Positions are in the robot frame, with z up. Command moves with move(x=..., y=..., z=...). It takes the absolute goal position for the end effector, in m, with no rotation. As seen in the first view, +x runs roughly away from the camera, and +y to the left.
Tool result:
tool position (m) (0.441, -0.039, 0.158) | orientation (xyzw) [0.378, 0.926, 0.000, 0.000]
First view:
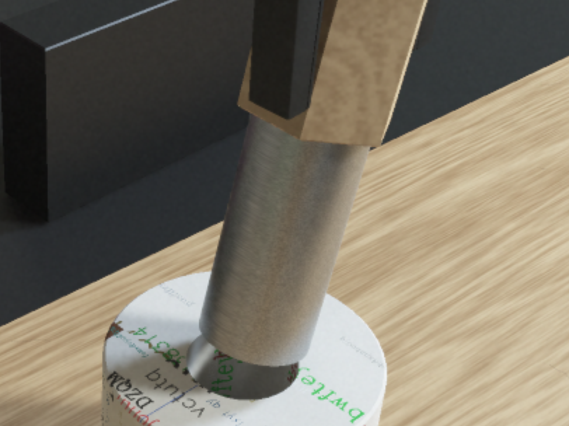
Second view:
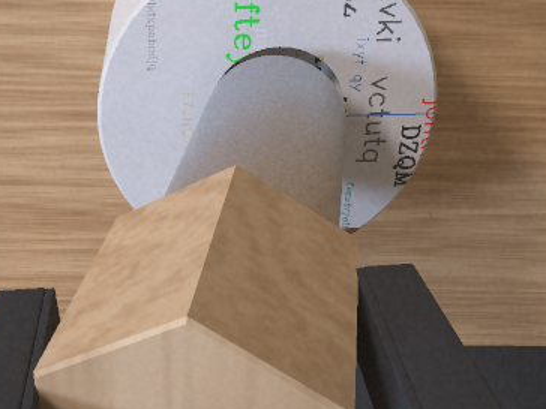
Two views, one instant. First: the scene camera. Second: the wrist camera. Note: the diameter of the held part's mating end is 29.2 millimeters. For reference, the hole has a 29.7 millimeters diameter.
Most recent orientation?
[0.378, 0.926, 0.000, 0.000]

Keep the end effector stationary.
move(x=0.441, y=-0.039, z=0.158)

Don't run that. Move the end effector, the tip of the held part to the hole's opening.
move(x=0.441, y=-0.037, z=0.149)
